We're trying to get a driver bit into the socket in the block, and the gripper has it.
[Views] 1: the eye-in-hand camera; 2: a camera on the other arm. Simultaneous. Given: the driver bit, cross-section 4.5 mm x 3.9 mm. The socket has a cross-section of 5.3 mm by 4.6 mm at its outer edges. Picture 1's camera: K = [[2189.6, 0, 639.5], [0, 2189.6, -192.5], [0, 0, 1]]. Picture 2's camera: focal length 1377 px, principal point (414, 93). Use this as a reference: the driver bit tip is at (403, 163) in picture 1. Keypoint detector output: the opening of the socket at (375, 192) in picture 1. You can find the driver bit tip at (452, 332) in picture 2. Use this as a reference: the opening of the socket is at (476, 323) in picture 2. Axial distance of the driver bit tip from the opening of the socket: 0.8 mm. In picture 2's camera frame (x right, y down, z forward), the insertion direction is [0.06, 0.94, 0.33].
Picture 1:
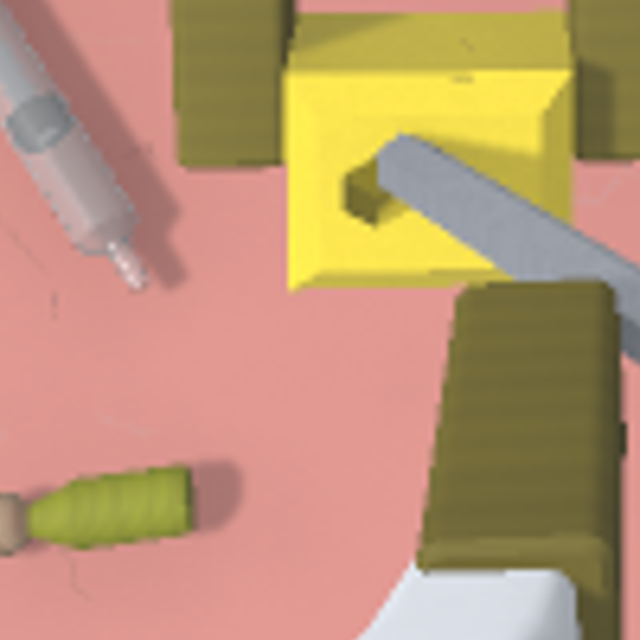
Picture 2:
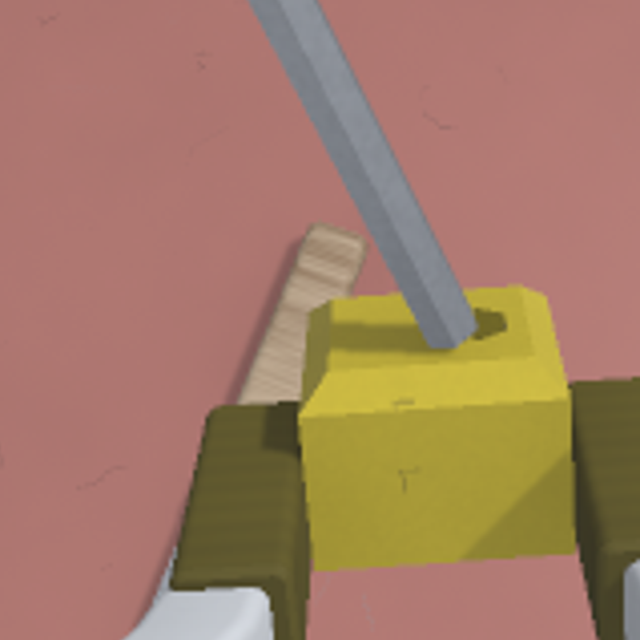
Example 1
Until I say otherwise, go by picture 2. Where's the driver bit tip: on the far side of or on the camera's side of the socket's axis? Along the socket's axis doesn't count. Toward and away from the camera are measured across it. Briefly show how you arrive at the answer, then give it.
Picture 2: leading end at (452, 332), socket at (476, 323)
Picture 1: leading end at (403, 163), socket at (375, 192)
Let g be the gap along the axis, d the offset away from picture 2's camera, and s the offset to the right in picture 2
s ≈ -1.9 mm
In picture 2 it looks -0.5 mm out along the axis: 0.88 g + 0.48 d = -0.5
In picture 1 it looks -2.2 mm out along the axis: 0.38 g + 0.92 d + 0.07 s = -2.2
Solving: g = 0.8 mm, d = -2.6 mm
Answer: camera's side
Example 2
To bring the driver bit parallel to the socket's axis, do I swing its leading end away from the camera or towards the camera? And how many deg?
towards, 10°
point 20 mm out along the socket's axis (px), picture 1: (363, 320)
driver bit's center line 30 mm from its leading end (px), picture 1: (565, 266)
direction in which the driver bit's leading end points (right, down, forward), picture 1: [-0.40, -0.05, 0.91]
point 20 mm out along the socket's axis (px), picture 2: (463, 82)
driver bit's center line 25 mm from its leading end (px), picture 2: (317, 66)
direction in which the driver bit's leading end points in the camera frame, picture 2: [0.38, 0.80, 0.46]
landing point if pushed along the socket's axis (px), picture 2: (453, 341)
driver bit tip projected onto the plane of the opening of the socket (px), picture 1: (403, 158)
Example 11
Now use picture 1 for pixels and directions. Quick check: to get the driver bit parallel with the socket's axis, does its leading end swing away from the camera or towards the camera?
towards
